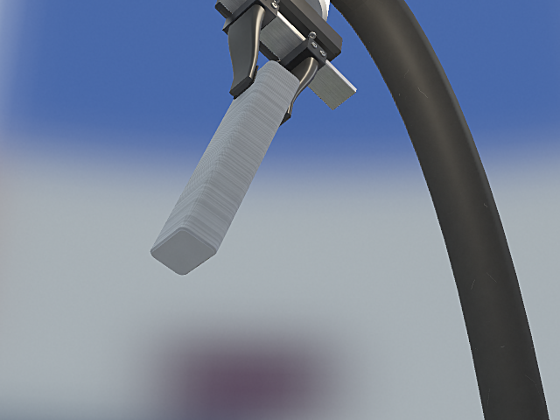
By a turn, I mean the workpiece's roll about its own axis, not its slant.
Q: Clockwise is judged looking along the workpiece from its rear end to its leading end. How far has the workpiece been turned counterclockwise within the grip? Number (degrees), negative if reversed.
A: -7.3

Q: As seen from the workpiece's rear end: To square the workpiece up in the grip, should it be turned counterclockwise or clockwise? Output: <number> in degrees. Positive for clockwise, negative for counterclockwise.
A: -7.3

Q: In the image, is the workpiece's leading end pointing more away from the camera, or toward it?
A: toward
